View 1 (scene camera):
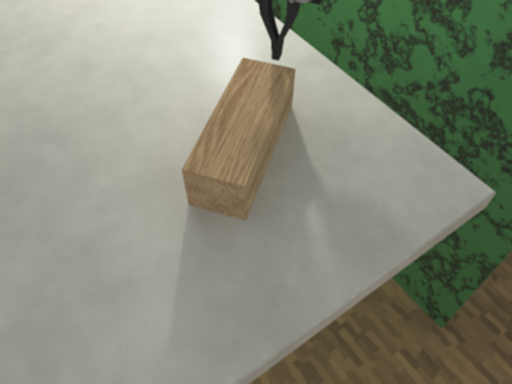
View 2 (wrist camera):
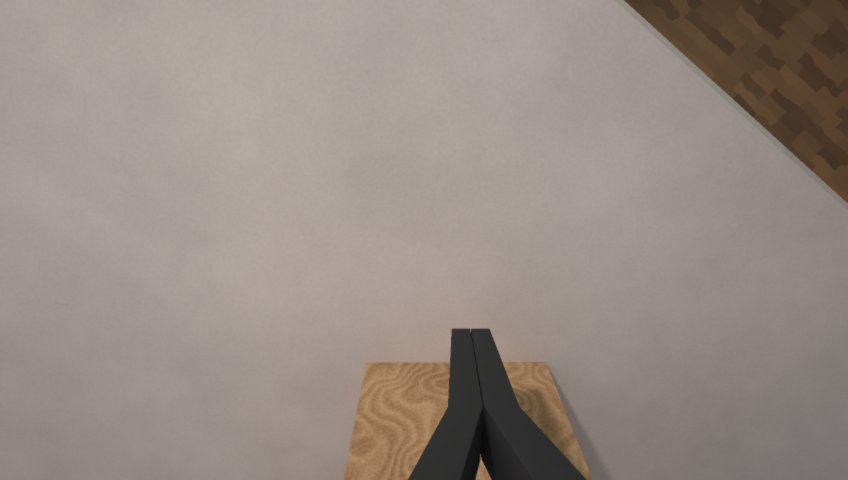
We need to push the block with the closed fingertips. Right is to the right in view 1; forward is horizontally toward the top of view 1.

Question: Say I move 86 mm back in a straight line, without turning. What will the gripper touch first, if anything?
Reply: The block
